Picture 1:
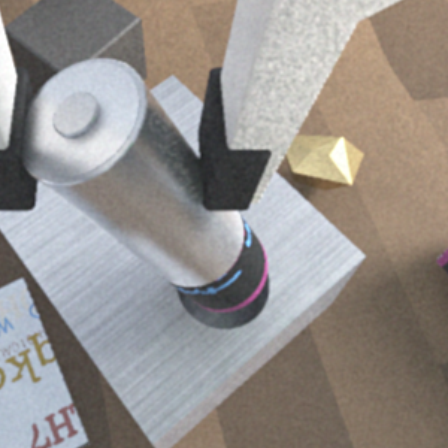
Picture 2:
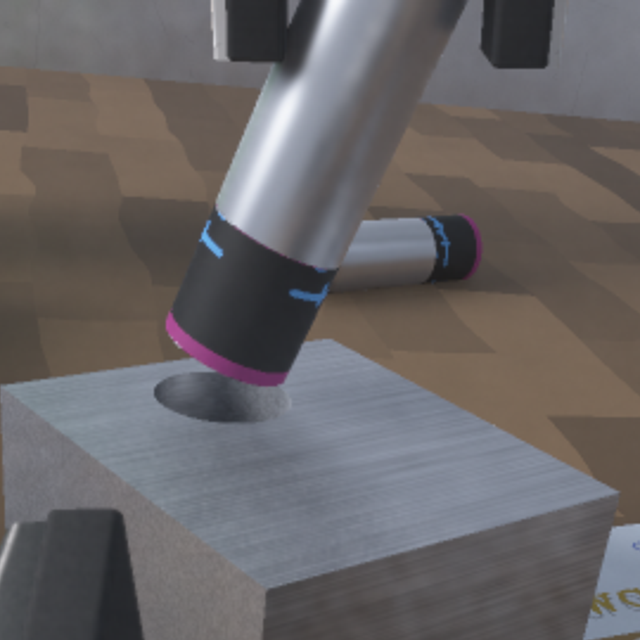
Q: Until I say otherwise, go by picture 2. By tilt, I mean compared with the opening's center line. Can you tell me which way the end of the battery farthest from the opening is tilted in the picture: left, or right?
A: Right

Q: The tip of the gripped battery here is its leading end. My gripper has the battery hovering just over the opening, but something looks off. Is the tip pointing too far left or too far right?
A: Too far left.

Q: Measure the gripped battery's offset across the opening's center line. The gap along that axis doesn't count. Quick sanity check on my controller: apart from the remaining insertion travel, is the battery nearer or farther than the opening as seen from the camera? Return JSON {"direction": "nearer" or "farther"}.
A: {"direction": "nearer"}

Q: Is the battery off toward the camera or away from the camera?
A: toward the camera

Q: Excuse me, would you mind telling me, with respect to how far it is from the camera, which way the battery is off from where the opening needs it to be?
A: Too near the camera
